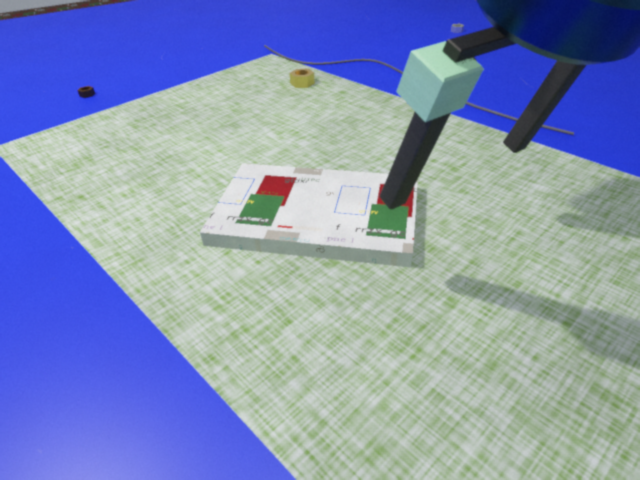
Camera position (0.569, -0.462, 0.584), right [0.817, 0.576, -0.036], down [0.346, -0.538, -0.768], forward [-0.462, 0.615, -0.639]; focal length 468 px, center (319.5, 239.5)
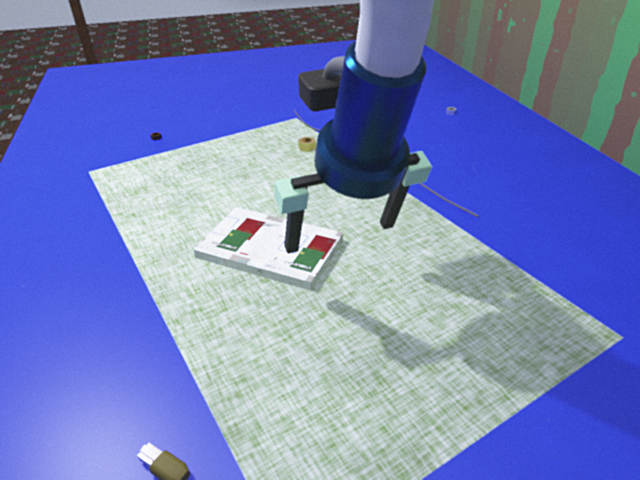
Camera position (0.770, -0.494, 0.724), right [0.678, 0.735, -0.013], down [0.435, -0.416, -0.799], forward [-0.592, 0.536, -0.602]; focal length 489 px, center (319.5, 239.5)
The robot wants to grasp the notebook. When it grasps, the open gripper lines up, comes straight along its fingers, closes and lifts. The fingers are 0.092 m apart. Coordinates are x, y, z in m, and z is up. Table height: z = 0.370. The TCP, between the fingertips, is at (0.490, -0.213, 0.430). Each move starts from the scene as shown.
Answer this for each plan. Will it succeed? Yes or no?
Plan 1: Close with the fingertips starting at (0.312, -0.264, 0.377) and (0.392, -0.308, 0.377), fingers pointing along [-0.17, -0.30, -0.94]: No
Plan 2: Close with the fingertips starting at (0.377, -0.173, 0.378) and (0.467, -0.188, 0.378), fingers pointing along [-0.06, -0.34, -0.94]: No
